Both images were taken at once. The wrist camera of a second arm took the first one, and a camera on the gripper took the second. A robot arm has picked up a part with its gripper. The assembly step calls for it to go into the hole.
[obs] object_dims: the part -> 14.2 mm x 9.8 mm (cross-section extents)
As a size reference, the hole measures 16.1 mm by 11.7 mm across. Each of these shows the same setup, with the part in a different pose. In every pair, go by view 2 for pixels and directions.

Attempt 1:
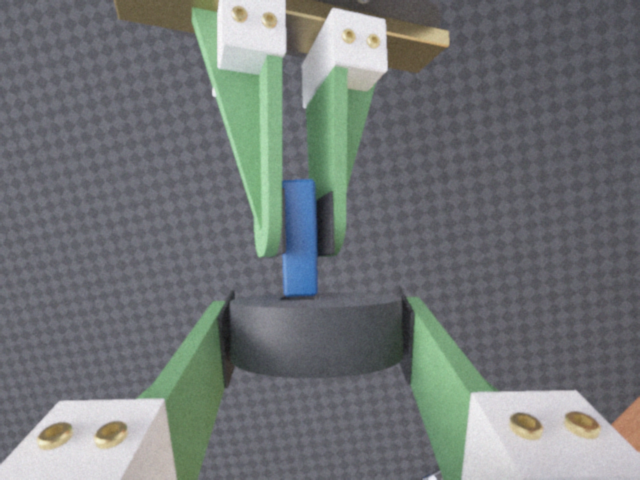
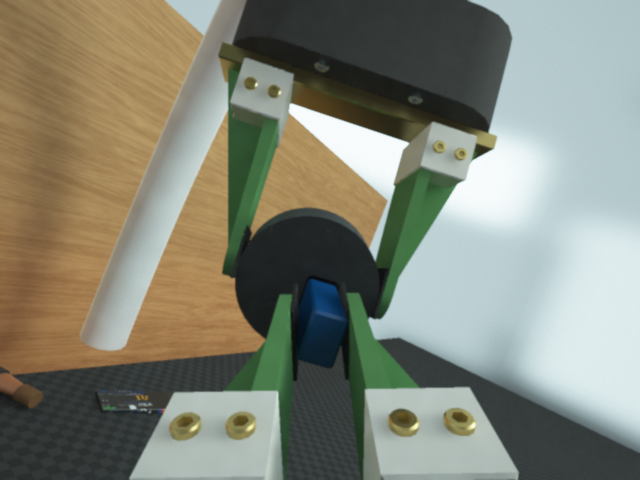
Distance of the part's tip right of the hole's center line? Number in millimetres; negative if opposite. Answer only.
-0.6
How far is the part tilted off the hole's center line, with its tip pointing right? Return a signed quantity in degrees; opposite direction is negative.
-3
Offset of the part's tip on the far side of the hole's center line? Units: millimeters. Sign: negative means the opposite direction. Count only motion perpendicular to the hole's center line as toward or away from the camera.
-0.2
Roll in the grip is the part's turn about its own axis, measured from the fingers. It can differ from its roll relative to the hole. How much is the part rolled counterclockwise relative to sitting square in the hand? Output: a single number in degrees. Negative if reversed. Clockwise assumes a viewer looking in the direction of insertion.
-19
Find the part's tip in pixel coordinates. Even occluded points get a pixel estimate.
(316, 301)
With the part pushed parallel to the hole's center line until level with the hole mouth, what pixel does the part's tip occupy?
(315, 299)

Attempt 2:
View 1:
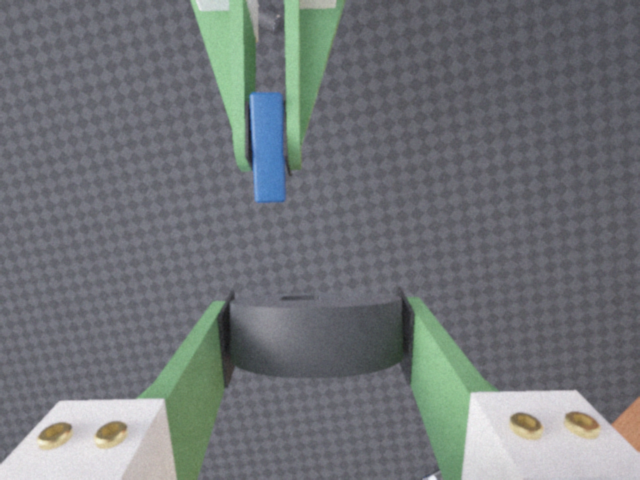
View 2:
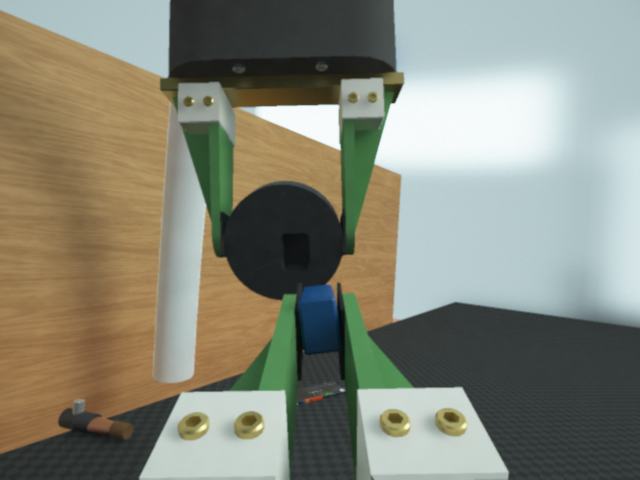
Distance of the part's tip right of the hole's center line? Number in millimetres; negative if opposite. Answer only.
10.5
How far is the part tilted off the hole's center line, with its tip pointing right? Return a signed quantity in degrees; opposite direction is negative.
2
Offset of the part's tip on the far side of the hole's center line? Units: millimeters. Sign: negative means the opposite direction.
9.4
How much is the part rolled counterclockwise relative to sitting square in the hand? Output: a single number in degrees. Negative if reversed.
6
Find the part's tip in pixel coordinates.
(319, 306)
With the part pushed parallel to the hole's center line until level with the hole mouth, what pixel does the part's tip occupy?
(319, 275)

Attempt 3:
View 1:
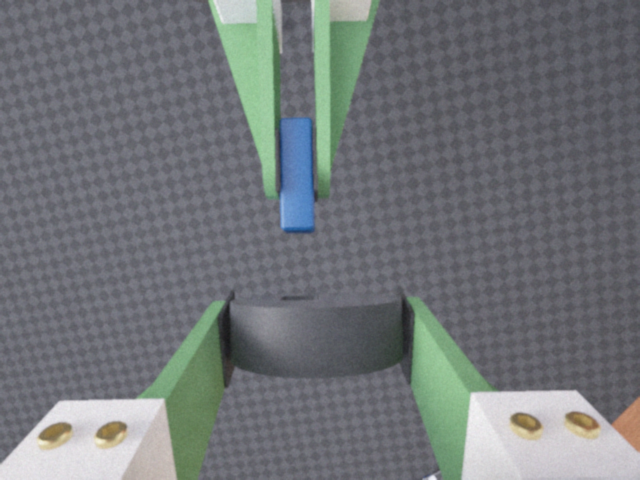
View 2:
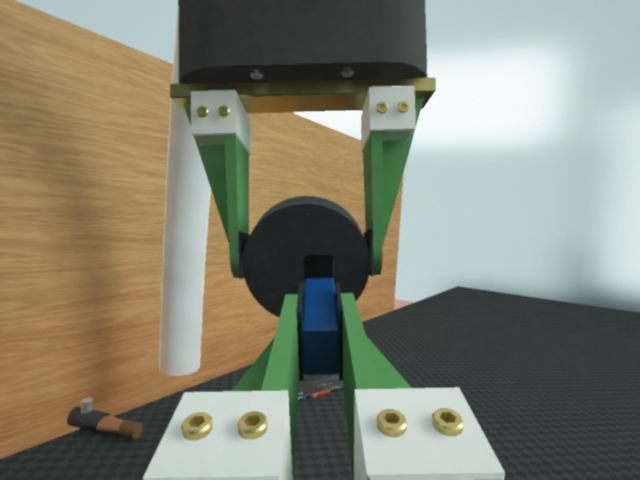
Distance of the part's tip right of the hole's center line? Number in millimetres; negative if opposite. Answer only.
0.0
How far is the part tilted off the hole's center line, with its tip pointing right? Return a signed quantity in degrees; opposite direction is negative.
0
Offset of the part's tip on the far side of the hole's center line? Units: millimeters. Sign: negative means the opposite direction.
0.0
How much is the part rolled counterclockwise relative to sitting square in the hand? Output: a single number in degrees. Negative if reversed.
0
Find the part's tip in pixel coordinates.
(319, 296)
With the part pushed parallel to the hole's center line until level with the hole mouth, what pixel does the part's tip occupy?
(318, 274)

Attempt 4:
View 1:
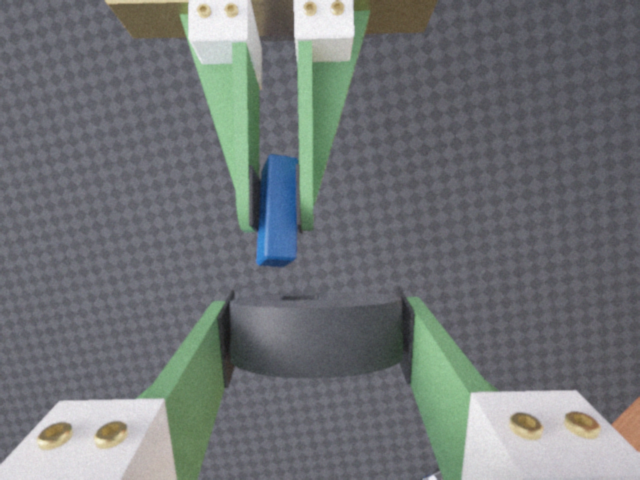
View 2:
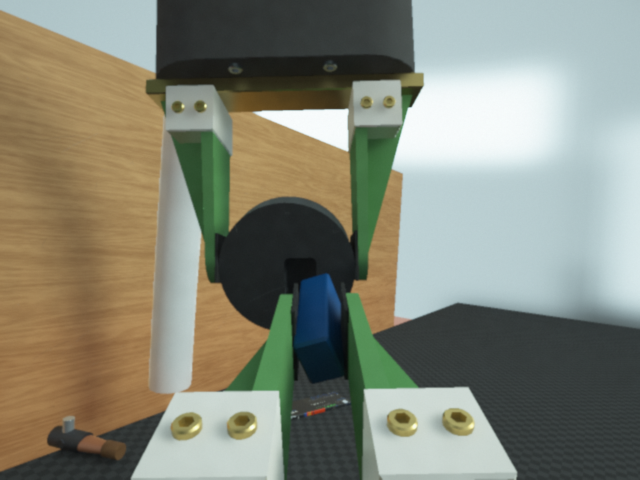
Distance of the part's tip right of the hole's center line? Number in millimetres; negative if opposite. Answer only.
7.4
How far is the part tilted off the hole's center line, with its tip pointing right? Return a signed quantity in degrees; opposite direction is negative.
1
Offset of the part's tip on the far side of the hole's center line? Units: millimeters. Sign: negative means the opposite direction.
0.8
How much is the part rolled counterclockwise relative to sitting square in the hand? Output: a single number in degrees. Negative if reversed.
19
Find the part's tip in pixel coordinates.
(321, 293)
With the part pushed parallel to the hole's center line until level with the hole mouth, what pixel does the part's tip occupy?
(320, 282)

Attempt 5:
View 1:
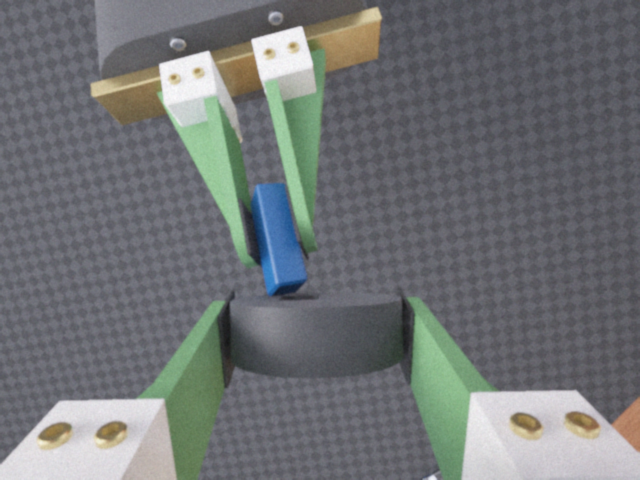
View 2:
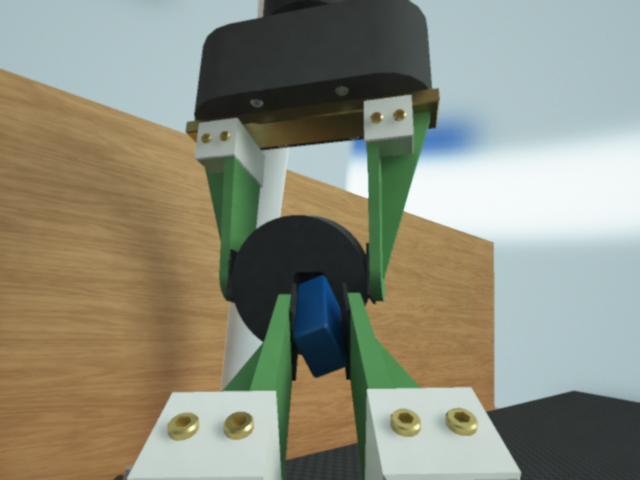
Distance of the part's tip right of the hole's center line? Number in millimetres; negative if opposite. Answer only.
3.8
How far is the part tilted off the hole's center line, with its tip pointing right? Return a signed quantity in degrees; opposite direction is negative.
-13
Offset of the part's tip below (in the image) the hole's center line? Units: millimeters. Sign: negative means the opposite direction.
0.0
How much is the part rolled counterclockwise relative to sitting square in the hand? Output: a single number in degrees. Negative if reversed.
23
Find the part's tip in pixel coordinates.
(319, 296)
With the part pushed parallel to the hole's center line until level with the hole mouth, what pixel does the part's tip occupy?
(320, 295)
